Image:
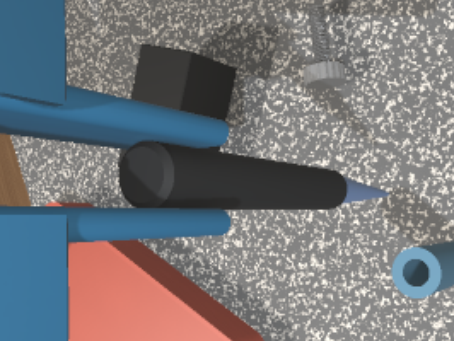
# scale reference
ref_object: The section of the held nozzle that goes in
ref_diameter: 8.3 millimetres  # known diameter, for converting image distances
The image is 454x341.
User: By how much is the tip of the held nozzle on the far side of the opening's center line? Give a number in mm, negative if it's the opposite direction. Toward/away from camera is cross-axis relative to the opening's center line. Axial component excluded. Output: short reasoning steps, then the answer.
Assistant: Tip at (386, 193), opening at (416, 272)
Gap along the axis ≈ 3.3 mm
Pushed straight in, it lands at (390, 194)
Its miss has a component of 18.5 px further from the camera
Scale that way ≈ 2.92 px/mm
Offset = 18.5 / 2.92 = 6.3 mm
So: 6.3
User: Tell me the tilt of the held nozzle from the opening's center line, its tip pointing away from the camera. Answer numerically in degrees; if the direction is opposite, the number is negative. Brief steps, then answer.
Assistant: Tip at (386, 193)
50 mm back along its center line: (328, 189)
If it were straight, that would be at (315, 187)
The difference has a component of 12.8 px nearer to the camera
At about 3.58 px/mm, that's 12.8 / 3.58 = 3.6 mm
Its rear end leans asin(3.6 / 50) = 4° that way, so its tip points further from the camera
So: 4
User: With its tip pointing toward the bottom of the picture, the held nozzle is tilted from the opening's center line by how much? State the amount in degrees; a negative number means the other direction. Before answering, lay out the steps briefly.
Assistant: Tip at (386, 193)
50 mm back along its center line: (328, 189)
If it were straight, that would be at (315, 187)
The difference has a component of 3.1 px toward the bottom of the picture
At about 3.98 px/mm, that's 3.1 / 3.98 = 0.8 mm
Its rear end leans asin(0.8 / 50) = 1° that way, so its tip points toward the top of the picture
So: -1
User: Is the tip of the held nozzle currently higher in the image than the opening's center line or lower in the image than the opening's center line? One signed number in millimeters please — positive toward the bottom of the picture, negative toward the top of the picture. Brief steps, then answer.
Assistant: Tip at (386, 193), opening at (416, 272)
Gap along the axis ≈ 3.3 mm
Pushed straight in, it lands at (390, 194)
Its miss has a component of 80.6 px toward the top of the picture
Scale that way ≈ 3.06 px/mm
Offset = 80.6 / 3.06 = 26.3 mm
So: -26.3
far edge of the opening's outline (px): (402, 273)
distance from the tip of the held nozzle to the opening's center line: 27.0 mm
